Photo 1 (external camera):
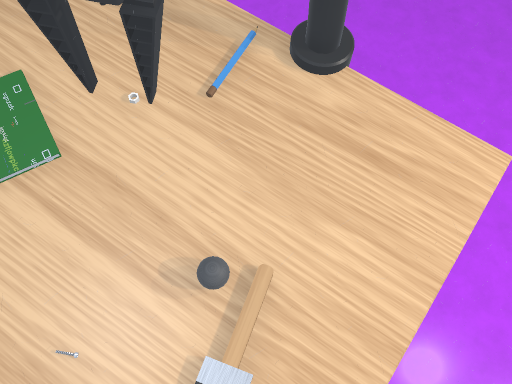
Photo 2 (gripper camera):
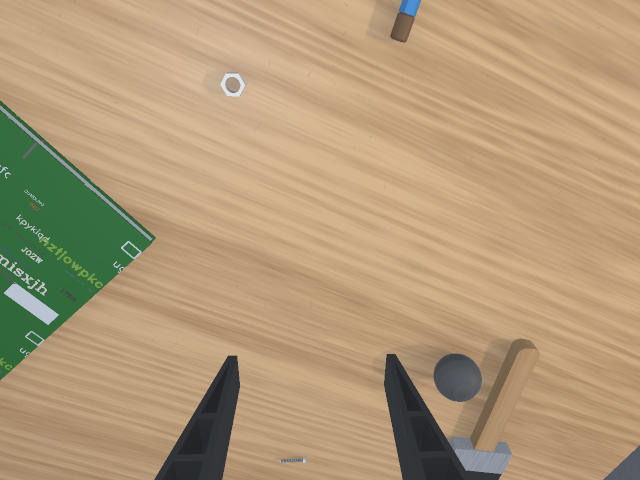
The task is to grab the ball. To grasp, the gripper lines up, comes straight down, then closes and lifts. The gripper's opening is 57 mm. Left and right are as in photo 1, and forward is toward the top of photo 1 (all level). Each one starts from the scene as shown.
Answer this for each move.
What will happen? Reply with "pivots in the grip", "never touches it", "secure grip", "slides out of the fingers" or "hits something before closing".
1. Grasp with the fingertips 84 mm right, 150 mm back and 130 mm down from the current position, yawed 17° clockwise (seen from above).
secure grip
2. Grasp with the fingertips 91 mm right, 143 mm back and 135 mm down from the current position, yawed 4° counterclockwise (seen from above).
secure grip
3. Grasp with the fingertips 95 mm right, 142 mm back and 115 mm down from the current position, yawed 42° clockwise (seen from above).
slides out of the fingers
